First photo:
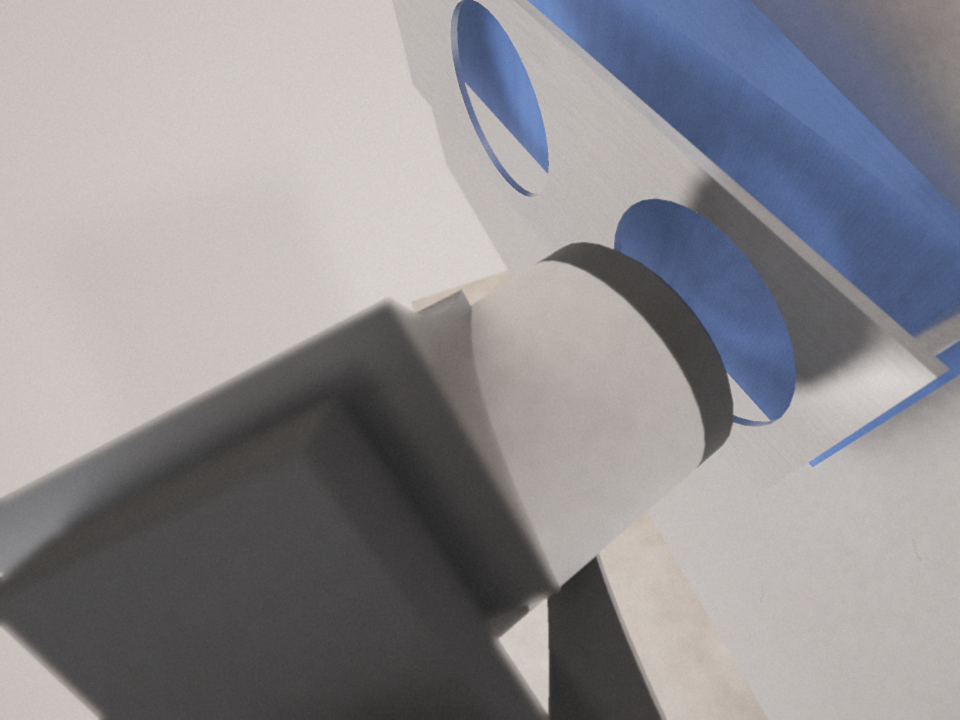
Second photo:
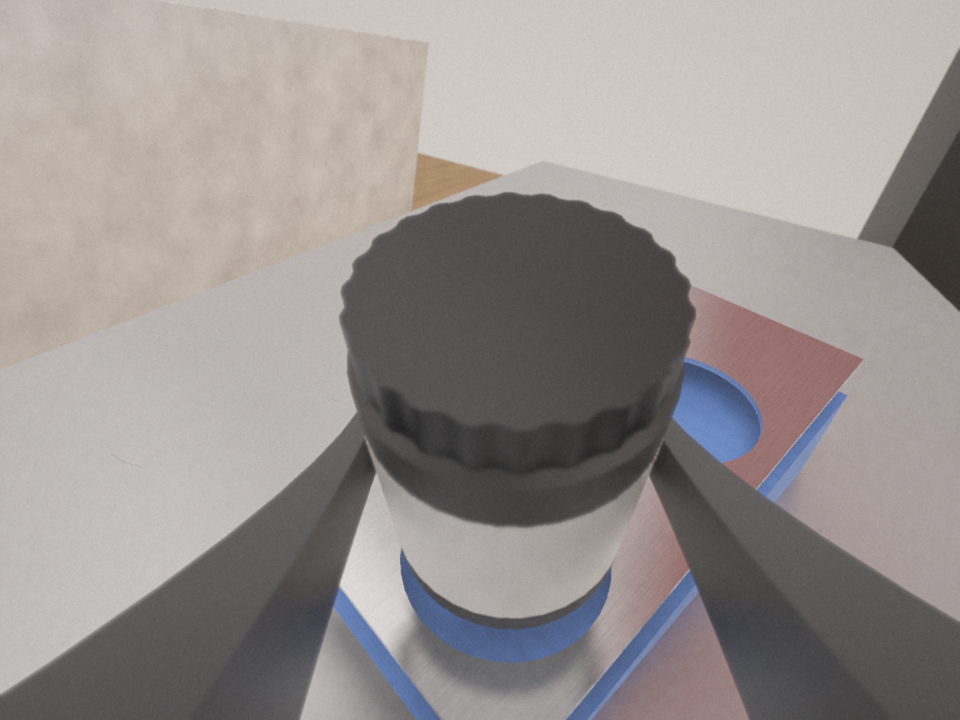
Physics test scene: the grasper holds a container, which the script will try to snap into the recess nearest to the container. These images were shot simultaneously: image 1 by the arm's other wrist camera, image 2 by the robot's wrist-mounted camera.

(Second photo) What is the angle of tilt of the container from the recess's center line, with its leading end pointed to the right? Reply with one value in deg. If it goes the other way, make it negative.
1
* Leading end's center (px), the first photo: [631, 349]
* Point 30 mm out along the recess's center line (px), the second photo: [510, 491]
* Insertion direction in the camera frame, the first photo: [0.87, -0.48, 0.14]
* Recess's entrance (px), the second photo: [505, 551]
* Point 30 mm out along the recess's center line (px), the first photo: [594, 372]
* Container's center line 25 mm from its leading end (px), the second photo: [509, 471]

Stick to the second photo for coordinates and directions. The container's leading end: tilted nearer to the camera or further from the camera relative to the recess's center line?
Further

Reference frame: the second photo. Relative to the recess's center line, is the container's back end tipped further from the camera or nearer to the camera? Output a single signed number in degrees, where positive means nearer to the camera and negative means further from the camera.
9
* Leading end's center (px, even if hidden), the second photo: [508, 515]
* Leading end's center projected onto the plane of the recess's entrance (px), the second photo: [505, 549]
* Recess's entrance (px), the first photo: [689, 317]
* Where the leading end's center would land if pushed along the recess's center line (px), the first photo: [687, 316]
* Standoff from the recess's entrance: 18.1 mm
